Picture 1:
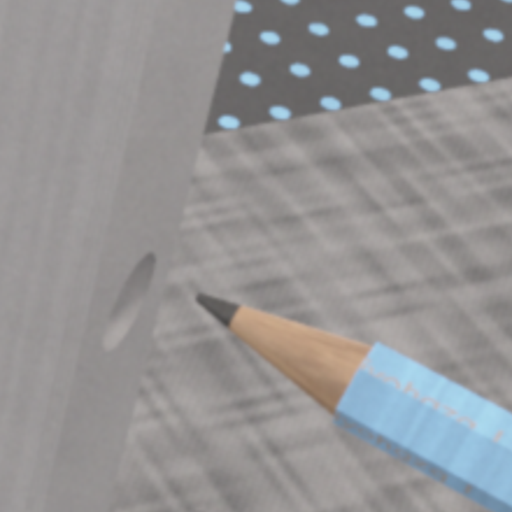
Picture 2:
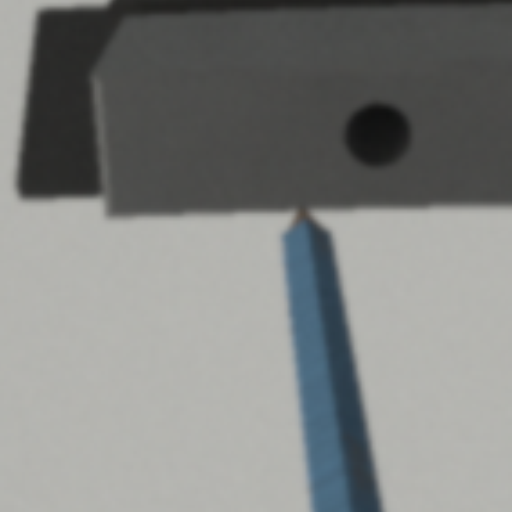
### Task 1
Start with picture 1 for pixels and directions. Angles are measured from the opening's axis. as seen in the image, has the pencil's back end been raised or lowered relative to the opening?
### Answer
it's been lowered.

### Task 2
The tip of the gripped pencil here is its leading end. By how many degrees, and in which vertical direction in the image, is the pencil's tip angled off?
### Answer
4° up

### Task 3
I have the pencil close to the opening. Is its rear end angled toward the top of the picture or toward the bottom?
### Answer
Bottom

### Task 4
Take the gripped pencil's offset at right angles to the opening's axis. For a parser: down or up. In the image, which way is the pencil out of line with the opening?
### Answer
up

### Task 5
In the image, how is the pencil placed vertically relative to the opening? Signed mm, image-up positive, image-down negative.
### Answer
+3 mm

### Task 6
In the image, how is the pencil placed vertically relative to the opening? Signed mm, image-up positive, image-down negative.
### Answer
+3 mm

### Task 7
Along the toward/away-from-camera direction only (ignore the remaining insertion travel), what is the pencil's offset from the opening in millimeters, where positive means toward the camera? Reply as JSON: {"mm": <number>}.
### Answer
{"mm": 14}

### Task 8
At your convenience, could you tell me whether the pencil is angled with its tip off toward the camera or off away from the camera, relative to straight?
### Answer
Toward
